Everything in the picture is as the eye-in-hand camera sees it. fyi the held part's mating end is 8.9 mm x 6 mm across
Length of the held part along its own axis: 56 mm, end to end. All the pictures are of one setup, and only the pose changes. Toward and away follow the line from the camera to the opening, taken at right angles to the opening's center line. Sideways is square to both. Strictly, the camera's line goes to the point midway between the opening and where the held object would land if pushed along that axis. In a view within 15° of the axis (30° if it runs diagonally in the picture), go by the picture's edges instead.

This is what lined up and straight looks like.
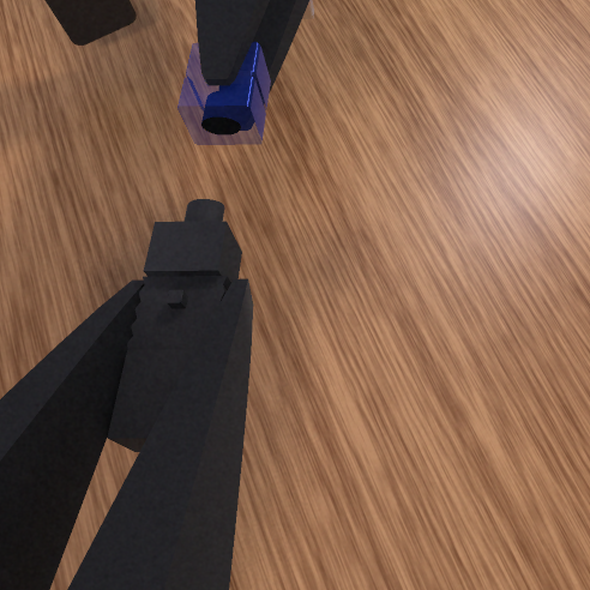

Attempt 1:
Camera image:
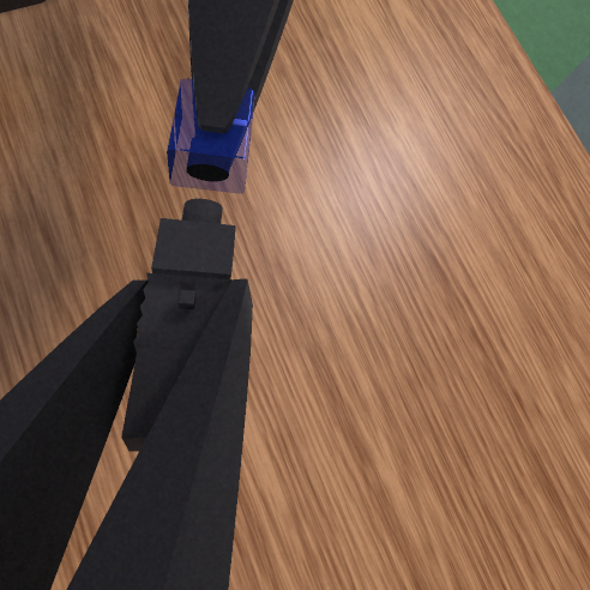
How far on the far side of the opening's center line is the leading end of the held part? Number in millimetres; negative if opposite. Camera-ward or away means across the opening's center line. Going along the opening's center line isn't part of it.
0.3
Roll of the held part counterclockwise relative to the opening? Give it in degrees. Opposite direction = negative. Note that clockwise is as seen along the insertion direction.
0
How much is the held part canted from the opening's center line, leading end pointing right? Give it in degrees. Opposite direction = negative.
0
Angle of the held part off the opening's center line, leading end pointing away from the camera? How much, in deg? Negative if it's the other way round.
0
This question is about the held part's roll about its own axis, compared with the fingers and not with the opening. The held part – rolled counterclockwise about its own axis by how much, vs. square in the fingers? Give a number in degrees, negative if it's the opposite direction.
-16
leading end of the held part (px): (203, 205)
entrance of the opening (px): (207, 173)
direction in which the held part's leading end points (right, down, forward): [-0.04, -0.87, 0.49]

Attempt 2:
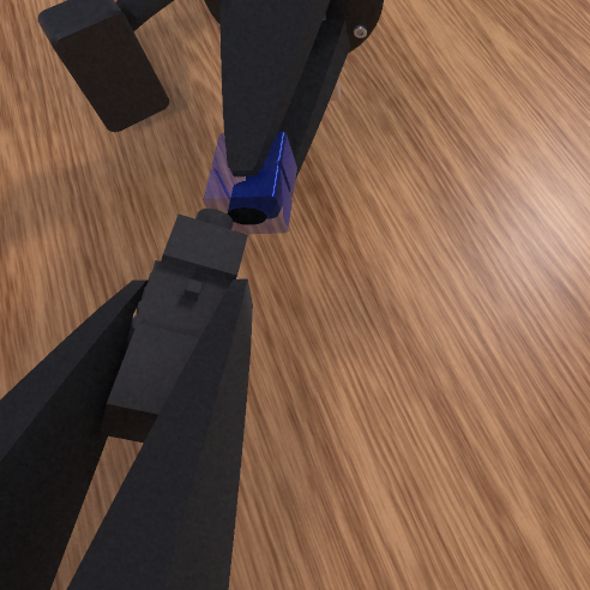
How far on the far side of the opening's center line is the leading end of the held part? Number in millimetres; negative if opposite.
-1.7
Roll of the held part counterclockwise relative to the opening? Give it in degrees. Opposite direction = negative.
-29
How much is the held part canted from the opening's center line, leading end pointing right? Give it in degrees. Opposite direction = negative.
3
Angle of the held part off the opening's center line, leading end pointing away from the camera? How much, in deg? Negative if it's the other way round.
8
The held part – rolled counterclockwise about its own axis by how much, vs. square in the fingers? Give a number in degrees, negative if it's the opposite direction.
-25
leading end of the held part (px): (215, 217)
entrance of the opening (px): (246, 216)
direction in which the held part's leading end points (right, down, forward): [0.01, -0.72, 0.69]

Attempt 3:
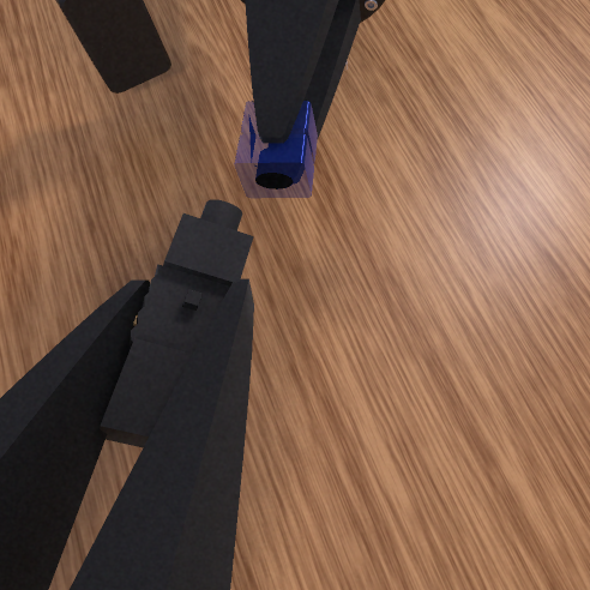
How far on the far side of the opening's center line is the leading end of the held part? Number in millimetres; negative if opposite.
-8.2
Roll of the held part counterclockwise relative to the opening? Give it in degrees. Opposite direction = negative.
-25
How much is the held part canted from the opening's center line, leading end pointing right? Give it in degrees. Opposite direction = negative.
7
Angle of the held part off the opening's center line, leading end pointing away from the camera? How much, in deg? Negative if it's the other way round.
-3
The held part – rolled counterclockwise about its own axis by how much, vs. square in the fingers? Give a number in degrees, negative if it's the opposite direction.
-25
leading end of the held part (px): (224, 207)
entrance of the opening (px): (274, 181)
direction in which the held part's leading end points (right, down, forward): [0.14, -0.84, 0.52]

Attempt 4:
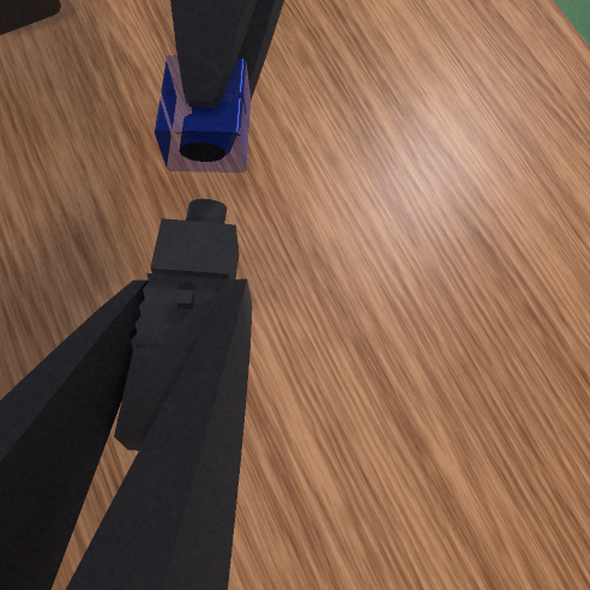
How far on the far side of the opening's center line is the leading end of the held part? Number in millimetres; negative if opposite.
11.1
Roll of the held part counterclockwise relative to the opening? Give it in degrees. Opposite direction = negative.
-3
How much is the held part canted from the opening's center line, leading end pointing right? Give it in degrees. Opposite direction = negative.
4
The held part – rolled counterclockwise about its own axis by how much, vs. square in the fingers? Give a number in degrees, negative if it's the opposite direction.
-11
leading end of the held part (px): (208, 205)
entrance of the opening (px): (202, 152)
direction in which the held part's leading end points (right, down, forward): [0.00, -0.87, 0.50]

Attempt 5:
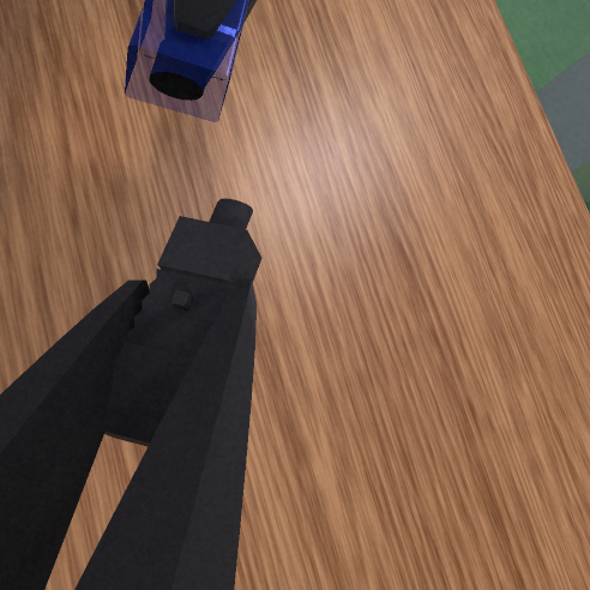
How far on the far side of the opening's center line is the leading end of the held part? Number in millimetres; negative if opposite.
30.1
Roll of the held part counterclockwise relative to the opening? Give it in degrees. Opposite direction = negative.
25
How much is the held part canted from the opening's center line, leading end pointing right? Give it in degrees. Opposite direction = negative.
9
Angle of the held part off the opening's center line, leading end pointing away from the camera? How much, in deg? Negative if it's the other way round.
-6
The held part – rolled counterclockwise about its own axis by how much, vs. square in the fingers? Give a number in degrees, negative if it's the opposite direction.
0
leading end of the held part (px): (235, 205)
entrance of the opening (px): (176, 86)
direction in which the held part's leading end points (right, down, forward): [0.23, -0.87, 0.44]
